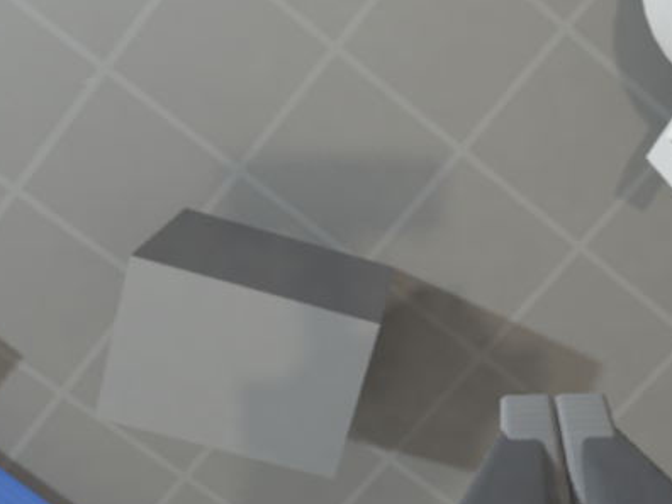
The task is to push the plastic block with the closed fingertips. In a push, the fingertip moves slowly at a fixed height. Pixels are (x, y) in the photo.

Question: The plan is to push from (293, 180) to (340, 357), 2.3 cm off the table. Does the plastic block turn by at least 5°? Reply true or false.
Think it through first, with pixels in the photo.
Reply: In the photo, it goes mostly down.
The center of mass is at (255, 336).
The push's line passes right of the center of mass.
Pushing down, right of the center of mass, turns it clockwise.
Answer: true
